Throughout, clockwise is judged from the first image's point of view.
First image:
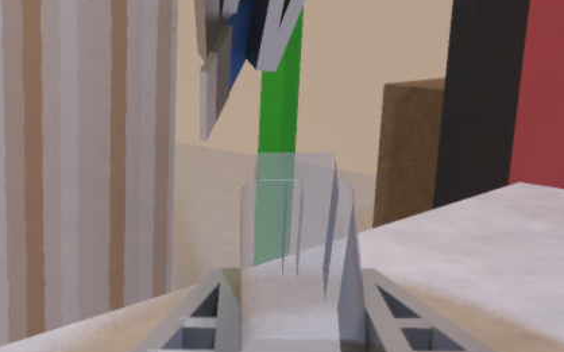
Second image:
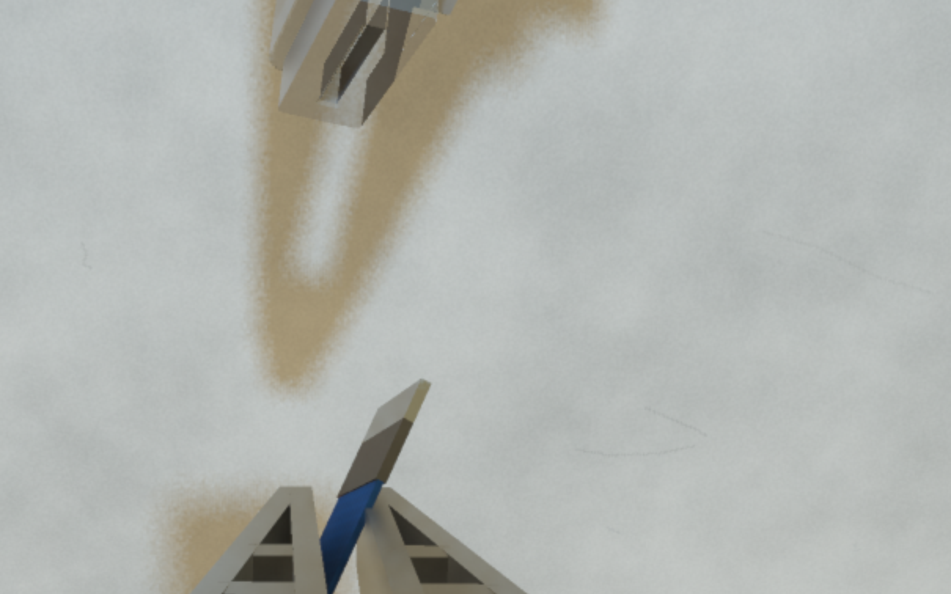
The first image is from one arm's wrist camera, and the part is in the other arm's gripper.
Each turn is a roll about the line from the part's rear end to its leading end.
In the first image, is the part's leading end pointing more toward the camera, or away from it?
toward

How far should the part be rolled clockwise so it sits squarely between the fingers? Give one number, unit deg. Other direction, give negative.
13
